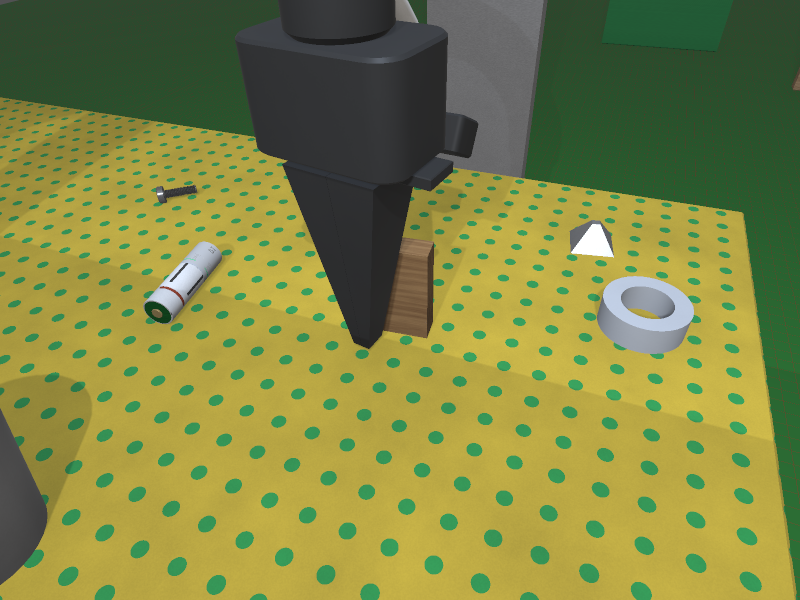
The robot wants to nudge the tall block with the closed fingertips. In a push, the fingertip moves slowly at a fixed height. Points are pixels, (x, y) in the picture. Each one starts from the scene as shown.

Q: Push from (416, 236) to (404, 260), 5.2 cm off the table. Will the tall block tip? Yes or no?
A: Yes

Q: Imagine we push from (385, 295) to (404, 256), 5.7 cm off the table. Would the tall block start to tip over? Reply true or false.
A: true
